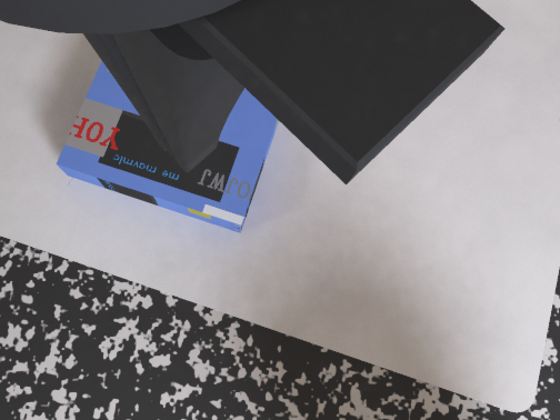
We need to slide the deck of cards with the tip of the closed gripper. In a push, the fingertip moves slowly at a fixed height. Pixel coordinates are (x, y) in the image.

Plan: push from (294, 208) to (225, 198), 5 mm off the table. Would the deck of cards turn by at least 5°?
Yes.
